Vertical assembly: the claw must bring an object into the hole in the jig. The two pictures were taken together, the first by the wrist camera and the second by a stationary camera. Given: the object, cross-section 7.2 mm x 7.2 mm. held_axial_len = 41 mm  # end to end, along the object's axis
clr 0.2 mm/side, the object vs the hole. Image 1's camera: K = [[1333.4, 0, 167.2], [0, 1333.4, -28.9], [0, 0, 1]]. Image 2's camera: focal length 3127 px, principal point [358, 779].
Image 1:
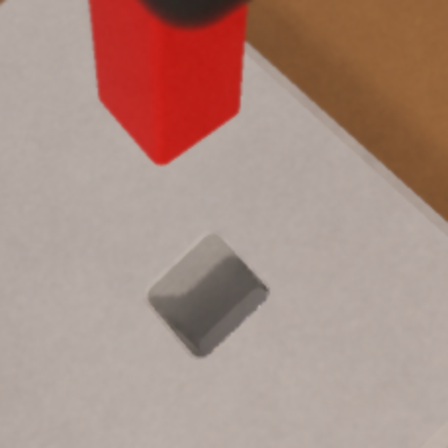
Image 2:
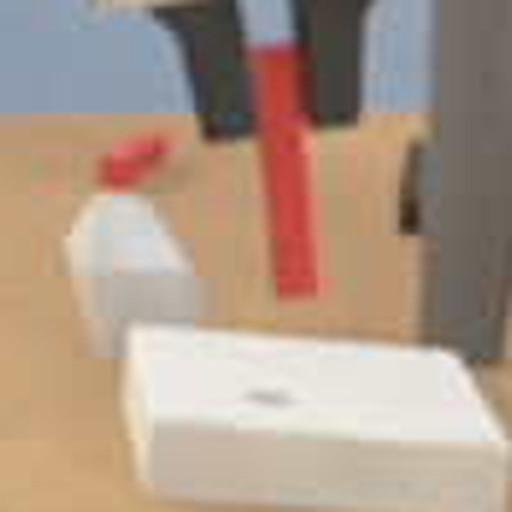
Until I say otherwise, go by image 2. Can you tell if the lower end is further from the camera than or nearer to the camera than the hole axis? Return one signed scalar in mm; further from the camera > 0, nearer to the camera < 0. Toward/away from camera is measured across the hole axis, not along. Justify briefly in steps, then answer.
Image 2: lower end at [295, 289], hole at [270, 398]
Image 1: lower end at [168, 103], hole at [205, 292]
Let g be the gap along the axis, d the offset away from image 2's camera, and s the offset to the right in image 2
s ≈ 2.1 mm
In image 2 it looks 17.7 mm out along the axis: 0.97 g + 0.25 d = 17.7
In image 1 it looks 6.8 mm across the axis (right is positive): -0.99 d + 0.15 s = 6.8
Solving: g = 19.9 mm, d = -6.6 mm
Final answer: -6.6

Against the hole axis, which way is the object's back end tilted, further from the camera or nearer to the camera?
nearer

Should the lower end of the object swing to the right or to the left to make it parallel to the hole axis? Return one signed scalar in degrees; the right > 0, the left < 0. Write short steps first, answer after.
Lower end at [295, 289]
30 mm back along its center line: [278, 119]
If it were straight, that would be at [315, 102]
The difference has a component of 35.3 px to the left
At about 6.41 px/mm, that's 35.3 / 6.41 = 5.5 mm
Its back end leans asin(5.5 / 30) = 11° that way, so its lower end points to the right
Final answer: -11

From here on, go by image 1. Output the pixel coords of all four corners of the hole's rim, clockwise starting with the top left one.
[141, 294], [212, 227], [271, 291], [198, 361]

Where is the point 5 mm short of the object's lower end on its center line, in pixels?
[168, 65]

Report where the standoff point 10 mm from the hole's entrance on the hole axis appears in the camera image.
[158, 242]

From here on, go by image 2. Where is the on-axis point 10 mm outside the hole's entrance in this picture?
[277, 339]

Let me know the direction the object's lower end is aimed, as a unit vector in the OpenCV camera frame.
[0.08, 0.78, 0.62]

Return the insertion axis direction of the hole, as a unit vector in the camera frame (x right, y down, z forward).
[-0.12, 0.92, 0.37]

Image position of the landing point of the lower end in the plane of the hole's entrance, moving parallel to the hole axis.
[281, 409]

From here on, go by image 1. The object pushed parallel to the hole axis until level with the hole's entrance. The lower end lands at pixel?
[259, 222]
